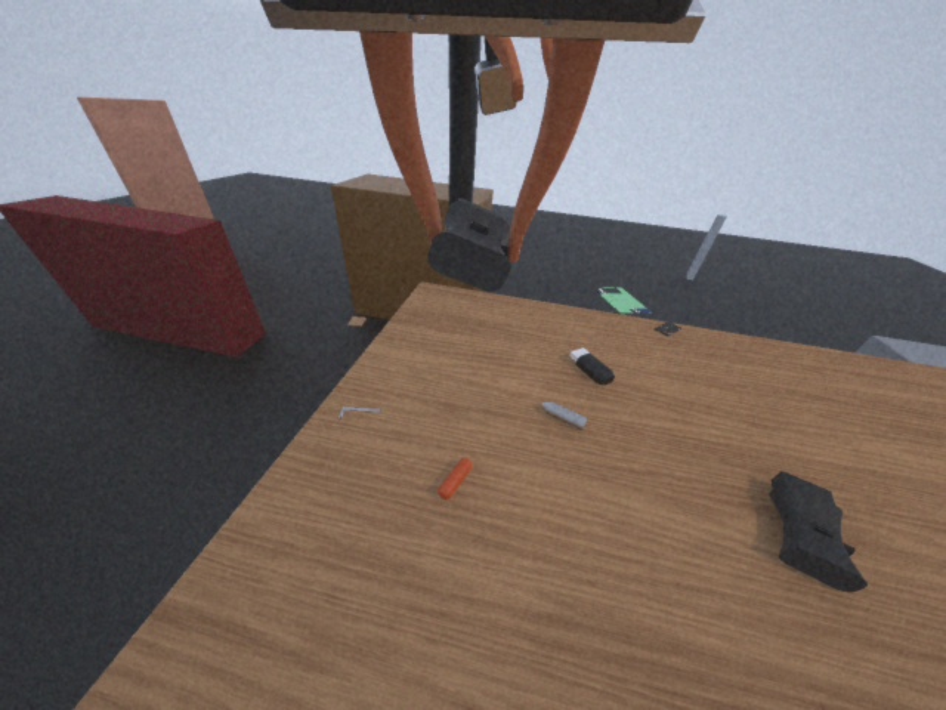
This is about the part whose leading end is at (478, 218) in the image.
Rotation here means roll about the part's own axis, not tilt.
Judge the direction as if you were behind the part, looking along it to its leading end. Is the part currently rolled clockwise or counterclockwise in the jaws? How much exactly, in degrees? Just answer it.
19.1° clockwise
